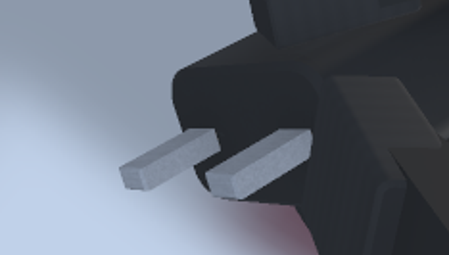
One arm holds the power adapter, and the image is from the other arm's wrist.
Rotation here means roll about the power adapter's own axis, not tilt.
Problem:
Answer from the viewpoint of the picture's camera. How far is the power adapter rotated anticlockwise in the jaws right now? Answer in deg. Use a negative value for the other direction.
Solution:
5

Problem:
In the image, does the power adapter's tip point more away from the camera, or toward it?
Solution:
Toward

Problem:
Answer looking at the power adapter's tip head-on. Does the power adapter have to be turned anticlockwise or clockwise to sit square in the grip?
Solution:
Clockwise
